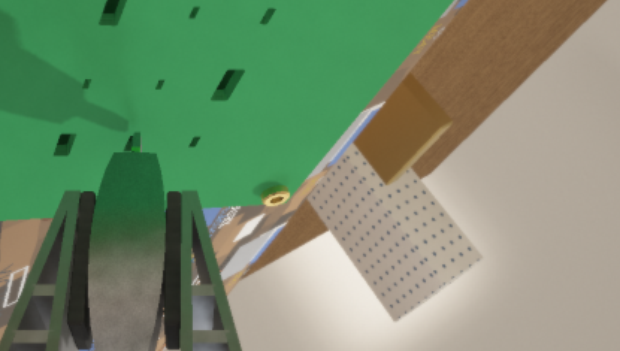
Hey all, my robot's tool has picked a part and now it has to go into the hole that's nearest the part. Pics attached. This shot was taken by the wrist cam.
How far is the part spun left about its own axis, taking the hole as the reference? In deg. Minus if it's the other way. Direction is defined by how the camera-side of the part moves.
19

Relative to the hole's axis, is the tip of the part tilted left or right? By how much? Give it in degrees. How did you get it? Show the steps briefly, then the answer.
Tip at [137, 137]
30 mm back along its center line: [126, 316]
If it were straight, that would be at [174, 312]
The difference has a component of 48.4 px left
At about 6.98 px/mm, that's 48.4 / 6.98 = 6.9 mm
Its rear end leans asin(6.9 / 30) = 13° that way, so its tip points right
Final answer: 13° right

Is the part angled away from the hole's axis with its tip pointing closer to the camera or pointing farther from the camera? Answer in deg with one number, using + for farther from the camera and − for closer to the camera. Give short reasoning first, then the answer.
If it were straight, the part would be seen about 59° from end-on
It's seen about 58° from end-on
Its rear end leans 59 - 58 = 1° closer to the camera, so its tip points farther from the camera
Final answer: 1

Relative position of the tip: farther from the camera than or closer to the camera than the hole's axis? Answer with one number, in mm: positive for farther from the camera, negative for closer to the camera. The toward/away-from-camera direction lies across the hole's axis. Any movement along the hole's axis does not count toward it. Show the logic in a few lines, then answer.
Tip at [137, 137], hole at [131, 143]
Gap along the axis ≈ 1.2 mm
Pushed straight in, it lands at [136, 131]
Its miss has a component of 11.0 px closer to the camera
Scale that way ≈ 2.96 px/mm
Offset = 11.0 / 2.96 = 3.7 mm
Final answer: -3.7

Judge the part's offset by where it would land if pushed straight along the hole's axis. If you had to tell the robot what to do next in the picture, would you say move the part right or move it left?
I'd say move it left.

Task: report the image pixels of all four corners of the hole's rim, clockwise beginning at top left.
[130, 135], [141, 135], [133, 151], [122, 151]

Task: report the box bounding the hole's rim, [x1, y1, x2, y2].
[122, 135, 141, 151]

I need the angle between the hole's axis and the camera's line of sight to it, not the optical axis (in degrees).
60
